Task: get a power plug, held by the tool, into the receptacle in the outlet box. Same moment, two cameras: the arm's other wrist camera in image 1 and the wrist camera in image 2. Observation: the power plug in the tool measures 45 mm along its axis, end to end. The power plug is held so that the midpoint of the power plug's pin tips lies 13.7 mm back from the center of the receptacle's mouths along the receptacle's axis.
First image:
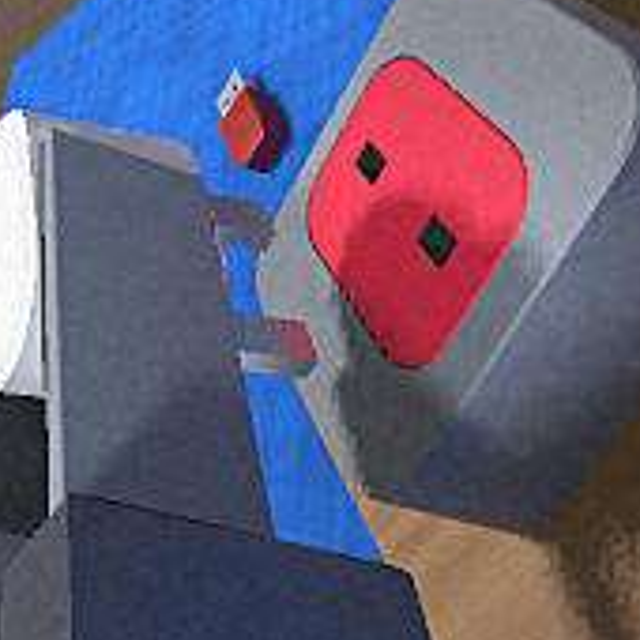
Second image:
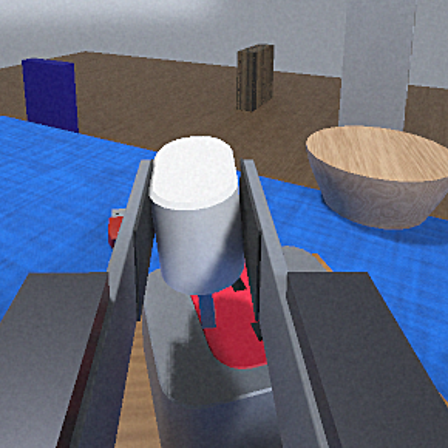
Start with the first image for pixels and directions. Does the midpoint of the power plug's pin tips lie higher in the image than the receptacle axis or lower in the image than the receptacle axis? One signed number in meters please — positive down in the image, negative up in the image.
0.0171
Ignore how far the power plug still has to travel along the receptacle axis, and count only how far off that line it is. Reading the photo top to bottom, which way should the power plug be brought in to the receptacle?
Toward the top
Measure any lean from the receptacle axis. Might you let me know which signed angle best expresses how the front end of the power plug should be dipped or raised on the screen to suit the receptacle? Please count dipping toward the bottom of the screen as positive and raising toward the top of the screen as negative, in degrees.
+7°
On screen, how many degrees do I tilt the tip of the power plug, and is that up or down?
7°, down
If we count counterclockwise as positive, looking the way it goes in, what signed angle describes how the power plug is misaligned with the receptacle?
-15°
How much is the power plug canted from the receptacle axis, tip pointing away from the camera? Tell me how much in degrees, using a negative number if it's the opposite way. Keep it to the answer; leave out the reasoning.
-1
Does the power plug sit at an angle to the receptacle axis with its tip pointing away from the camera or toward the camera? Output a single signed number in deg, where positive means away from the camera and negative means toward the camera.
-1
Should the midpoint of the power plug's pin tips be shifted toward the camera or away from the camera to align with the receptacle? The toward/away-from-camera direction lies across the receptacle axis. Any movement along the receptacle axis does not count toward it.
toward
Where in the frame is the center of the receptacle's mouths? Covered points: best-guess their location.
[401, 199]
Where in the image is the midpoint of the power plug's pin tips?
[286, 285]
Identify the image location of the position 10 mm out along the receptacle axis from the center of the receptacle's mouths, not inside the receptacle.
[345, 180]
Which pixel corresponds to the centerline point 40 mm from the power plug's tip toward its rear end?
[26, 243]
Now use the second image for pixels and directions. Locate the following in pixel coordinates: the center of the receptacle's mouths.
[248, 305]
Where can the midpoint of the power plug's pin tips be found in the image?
[207, 291]
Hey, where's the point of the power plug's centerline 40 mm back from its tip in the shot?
[194, 178]
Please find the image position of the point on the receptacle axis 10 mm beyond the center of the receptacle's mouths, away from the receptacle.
[249, 280]
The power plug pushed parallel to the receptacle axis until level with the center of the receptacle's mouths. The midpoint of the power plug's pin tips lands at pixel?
[207, 327]
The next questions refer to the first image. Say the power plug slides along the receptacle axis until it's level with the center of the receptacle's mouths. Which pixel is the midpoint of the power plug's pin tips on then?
[364, 309]
